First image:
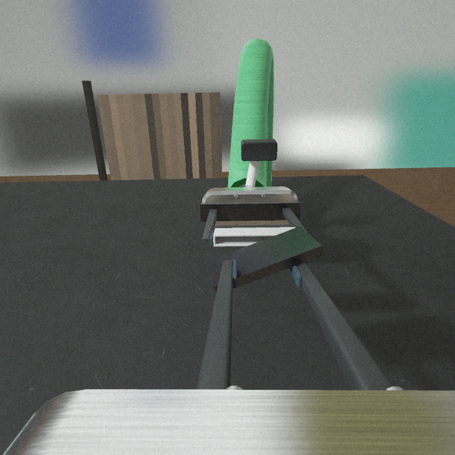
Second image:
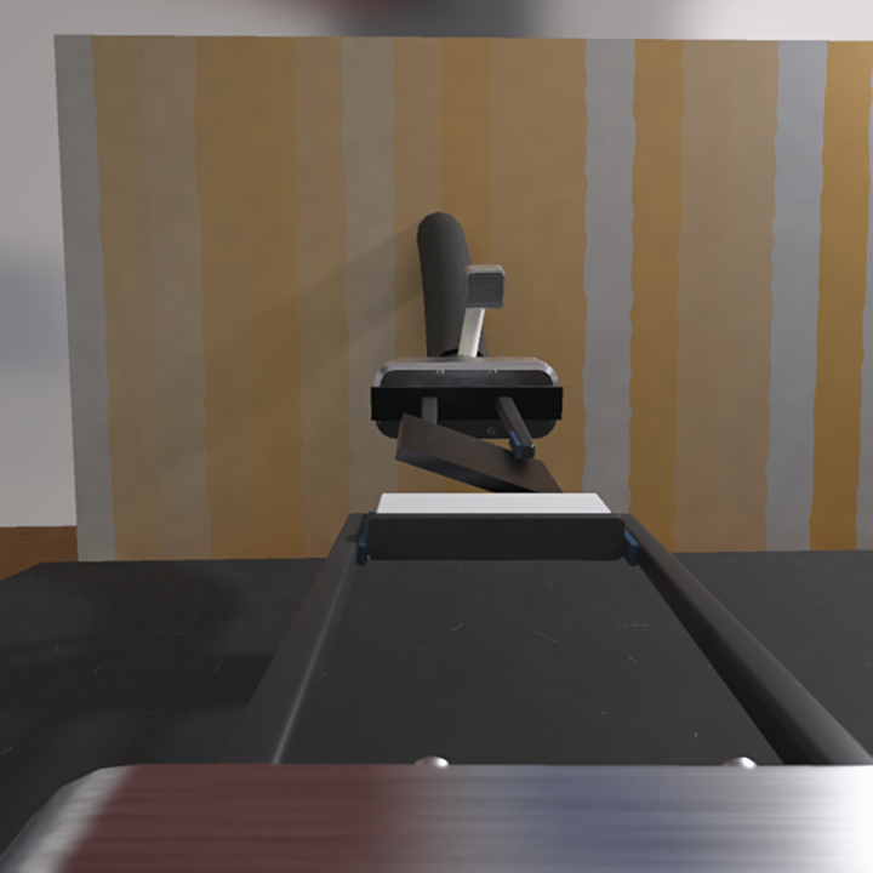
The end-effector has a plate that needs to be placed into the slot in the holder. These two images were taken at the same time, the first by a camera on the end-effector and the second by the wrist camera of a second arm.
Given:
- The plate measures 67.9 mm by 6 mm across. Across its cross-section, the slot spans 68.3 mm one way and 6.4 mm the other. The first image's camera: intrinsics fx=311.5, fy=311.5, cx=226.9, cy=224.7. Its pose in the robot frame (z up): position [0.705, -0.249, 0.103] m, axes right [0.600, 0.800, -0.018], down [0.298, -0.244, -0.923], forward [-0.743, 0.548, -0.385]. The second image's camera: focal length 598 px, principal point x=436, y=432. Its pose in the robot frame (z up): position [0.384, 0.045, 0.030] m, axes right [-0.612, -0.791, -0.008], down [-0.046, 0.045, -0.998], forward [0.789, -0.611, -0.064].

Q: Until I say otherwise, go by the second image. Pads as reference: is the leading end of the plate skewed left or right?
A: right

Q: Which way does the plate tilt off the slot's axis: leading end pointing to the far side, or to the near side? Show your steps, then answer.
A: Leading end at x=483, y=481
50 mm back along its center line: x=472, y=445
If it were straight, that would be at x=476, y=448
The difference has a component of 4.2 px to the near side
At about 2.14 px/mm, that's 4.2 / 2.14 = 2.0 mm
Its back end leans asin(2.0 / 50) = 2° that way, so its leading end points to the far side
Final answer: far side

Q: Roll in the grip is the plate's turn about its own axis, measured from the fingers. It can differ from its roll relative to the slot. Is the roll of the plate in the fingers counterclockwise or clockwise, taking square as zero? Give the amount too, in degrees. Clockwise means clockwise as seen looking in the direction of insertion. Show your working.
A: Across its leading end, its midline runs from x=397, y=452 to x=567, y=510
Square in the fingers, that would run from x=392, y=482 to x=574, y=480
So it's rolled about 20° counterclockwise
Final answer: 20° counterclockwise

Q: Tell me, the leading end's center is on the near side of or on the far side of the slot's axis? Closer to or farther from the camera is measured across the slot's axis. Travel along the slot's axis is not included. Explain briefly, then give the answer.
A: The second image: leading end at x=483, y=481, slot at x=488, y=507
The first image: leading end at x=258, y=245, slot at x=256, y=240
Let g be the gap along the axis, d the offset away from the second image's camera, and s the offset to the right in the second image
s ≈ 0.4 mm
In the second image it looks 9.8 mm out along the axis: 0.35 g - 0.94 d = 9.8
In the first image it looks 4.2 mm out along the axis: 0.29 g + 0.87 d - 0.41 s = 4.2
Solving: g = 21.9 mm, d = -2.3 mm
Final answer: near side

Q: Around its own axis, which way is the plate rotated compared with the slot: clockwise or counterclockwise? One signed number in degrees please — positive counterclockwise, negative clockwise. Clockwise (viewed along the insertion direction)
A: +20

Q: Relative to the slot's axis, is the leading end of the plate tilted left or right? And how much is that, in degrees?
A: 2° right

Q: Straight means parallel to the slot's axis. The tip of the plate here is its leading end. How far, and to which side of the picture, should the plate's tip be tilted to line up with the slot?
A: 2° to the left

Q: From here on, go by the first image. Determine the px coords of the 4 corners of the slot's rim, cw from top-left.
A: x=215, y=237, x=298, y=236, x=298, y=243, x=215, y=244

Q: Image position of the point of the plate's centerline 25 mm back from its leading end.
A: x=262, y=255

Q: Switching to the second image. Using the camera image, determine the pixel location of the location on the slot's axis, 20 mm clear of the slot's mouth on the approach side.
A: x=484, y=489

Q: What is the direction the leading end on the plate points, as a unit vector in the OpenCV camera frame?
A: [0.03, 0.25, -0.97]

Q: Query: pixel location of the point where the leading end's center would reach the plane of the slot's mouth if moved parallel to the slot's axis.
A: x=488, y=501

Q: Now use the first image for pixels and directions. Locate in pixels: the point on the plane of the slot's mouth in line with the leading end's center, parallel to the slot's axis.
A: x=256, y=237

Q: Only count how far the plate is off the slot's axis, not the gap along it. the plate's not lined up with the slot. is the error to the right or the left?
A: to the right

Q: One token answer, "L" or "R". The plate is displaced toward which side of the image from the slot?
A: R
